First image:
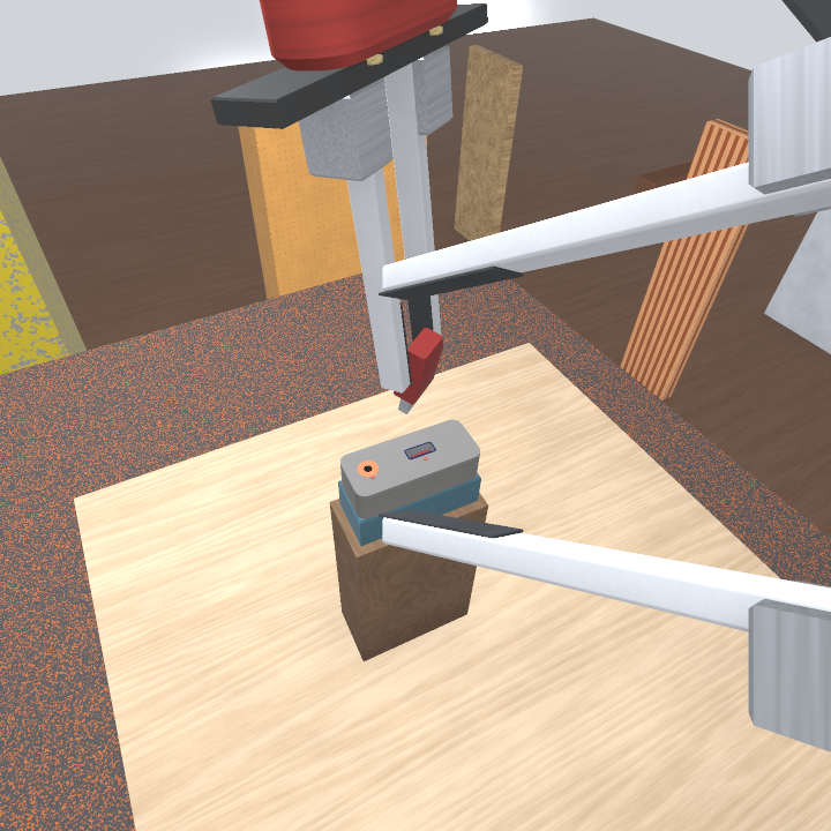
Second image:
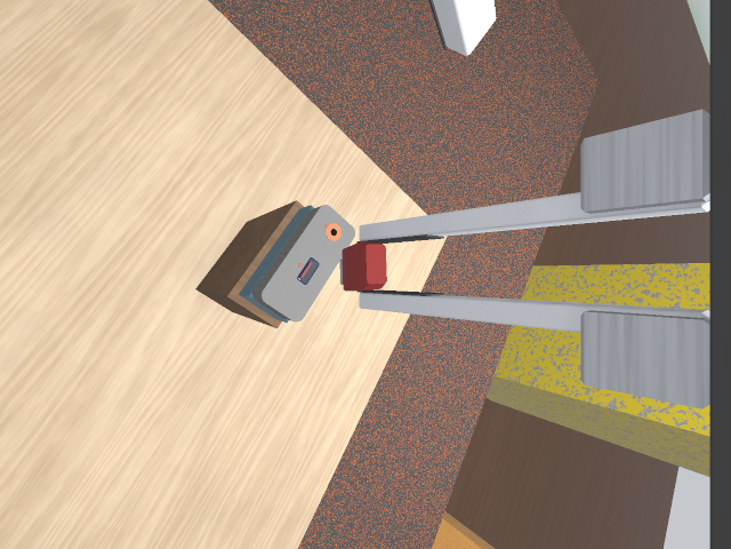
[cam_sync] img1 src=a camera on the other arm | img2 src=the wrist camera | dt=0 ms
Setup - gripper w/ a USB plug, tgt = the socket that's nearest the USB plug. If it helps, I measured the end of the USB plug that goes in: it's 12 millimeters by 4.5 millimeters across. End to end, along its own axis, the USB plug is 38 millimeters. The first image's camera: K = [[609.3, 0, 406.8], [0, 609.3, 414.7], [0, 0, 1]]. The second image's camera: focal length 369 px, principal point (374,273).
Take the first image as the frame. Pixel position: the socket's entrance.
(420,450)
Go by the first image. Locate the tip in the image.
(409,403)
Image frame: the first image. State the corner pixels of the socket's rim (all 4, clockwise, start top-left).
(405,451), (430,442), (435,450), (410,458)
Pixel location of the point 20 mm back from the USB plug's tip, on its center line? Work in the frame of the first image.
(417,373)
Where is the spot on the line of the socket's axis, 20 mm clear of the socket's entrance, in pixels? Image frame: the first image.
(421,419)
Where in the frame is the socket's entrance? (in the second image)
(308,271)
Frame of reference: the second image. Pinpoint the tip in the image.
(344,271)
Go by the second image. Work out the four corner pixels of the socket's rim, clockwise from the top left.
(311,258), (318,264), (305,284), (297,278)
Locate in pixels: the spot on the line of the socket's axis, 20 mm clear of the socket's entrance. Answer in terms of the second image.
(325,270)
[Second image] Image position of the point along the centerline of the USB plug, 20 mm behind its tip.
(359,268)
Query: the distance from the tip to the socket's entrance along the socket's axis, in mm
26.2
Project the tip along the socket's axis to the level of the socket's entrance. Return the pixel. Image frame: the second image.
(320,272)
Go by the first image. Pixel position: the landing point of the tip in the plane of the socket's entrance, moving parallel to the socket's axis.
(407,444)
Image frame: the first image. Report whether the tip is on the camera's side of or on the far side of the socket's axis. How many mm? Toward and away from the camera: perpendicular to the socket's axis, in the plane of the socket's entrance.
3.5 mm to the far side
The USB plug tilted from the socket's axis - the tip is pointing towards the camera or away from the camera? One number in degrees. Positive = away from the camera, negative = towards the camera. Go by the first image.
9
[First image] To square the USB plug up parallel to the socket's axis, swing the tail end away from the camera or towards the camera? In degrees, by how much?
9° away
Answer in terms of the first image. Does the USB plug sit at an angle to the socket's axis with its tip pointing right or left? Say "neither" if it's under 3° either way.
Left
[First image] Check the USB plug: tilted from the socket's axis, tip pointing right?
No
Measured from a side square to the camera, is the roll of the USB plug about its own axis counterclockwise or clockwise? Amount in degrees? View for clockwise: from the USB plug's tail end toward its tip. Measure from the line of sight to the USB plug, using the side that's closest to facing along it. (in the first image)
18° clockwise
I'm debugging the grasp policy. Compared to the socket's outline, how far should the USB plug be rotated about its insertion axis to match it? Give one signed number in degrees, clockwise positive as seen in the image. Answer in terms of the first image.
35°
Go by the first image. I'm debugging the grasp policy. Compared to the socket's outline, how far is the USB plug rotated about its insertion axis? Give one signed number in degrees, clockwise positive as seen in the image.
-35°
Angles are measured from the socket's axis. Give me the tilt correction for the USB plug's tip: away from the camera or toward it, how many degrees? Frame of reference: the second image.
Toward the camera, 11°
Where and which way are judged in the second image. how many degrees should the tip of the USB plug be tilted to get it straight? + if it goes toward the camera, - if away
+11°
